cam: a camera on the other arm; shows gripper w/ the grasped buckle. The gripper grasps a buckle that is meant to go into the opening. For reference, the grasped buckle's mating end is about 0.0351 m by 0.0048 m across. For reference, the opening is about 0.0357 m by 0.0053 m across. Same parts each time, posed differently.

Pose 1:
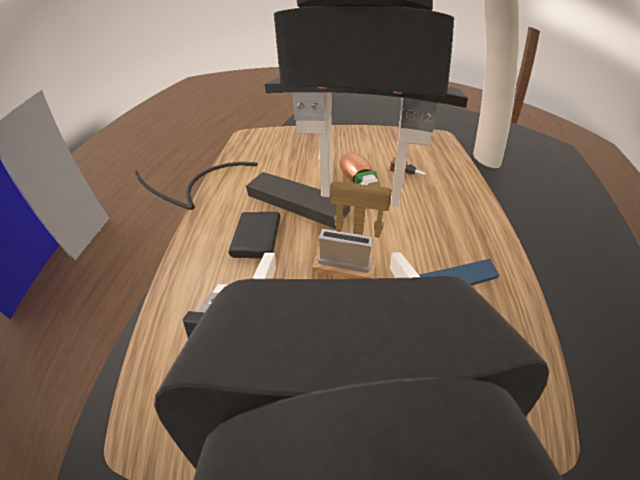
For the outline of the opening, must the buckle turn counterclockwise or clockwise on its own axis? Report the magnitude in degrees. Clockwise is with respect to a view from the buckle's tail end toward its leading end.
0 deg

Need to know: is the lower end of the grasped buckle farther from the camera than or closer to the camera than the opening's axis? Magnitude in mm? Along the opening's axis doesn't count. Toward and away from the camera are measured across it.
4 mm closer

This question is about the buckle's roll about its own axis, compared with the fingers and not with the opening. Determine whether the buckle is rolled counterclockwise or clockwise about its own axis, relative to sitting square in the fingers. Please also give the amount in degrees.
0 deg
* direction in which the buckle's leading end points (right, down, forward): [0.04, 0.72, 0.69]

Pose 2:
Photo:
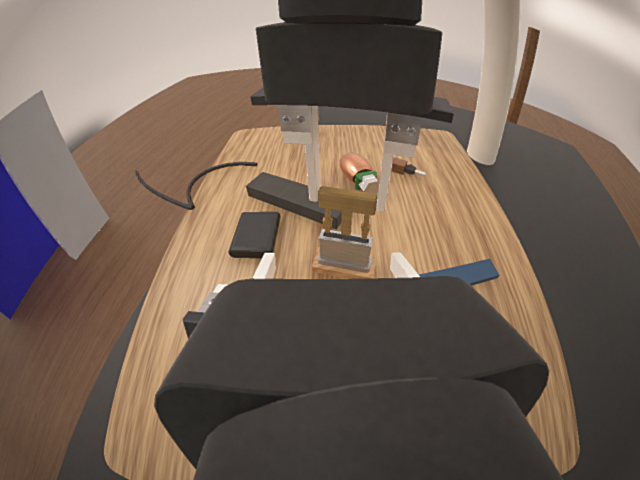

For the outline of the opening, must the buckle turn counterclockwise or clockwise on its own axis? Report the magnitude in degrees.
0 deg

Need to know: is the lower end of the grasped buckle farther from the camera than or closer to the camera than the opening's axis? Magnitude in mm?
0 mm

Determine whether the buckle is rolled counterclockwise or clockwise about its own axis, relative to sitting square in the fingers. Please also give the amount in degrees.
0 deg
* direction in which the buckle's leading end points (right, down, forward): [0.04, 0.66, 0.75]

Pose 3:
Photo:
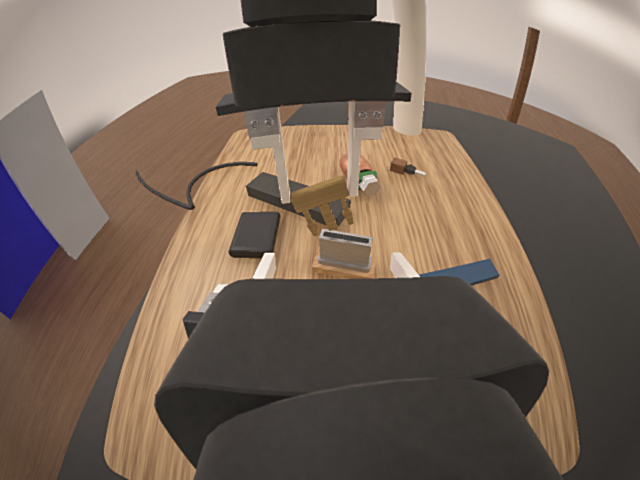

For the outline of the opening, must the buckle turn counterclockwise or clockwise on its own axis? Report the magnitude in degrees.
21 deg clockwise

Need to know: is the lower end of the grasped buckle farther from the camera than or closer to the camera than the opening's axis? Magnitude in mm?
3 mm farther

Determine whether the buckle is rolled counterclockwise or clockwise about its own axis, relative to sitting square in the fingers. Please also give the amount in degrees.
1 deg clockwise
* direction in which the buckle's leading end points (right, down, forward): [0.33, 0.70, 0.63]

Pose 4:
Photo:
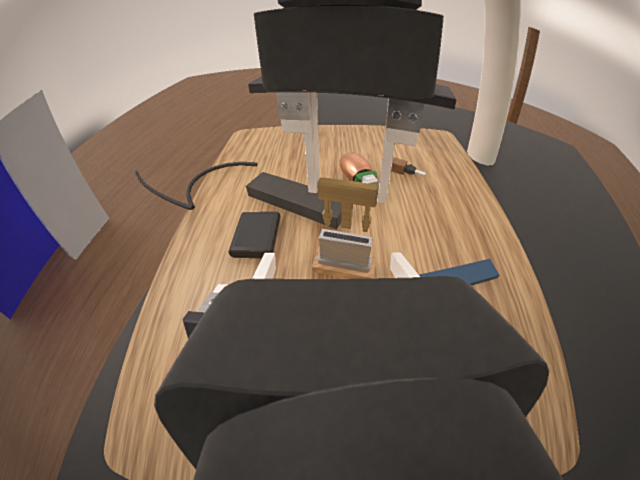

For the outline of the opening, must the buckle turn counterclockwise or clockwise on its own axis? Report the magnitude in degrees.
0 deg

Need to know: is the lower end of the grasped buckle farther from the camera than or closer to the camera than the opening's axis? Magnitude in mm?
0 mm

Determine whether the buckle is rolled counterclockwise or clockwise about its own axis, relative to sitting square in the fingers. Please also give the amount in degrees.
0 deg
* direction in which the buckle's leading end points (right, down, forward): [0.04, 0.66, 0.75]

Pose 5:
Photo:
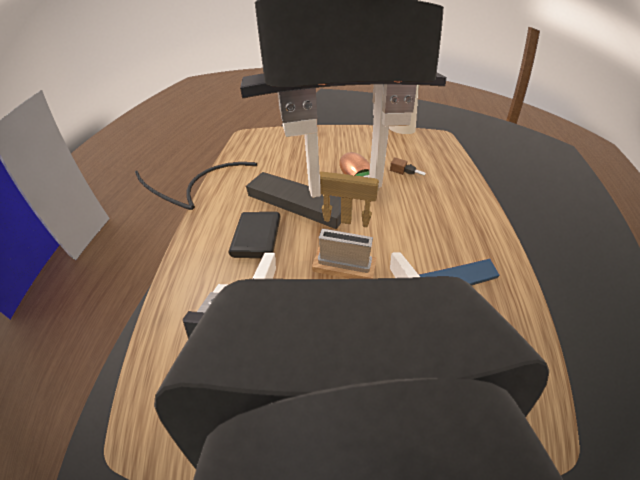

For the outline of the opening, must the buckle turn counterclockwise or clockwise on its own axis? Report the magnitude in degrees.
0 deg

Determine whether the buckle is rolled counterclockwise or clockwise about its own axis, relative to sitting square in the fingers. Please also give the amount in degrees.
27 deg clockwise
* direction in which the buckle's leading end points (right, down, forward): [0.05, 0.66, 0.75]
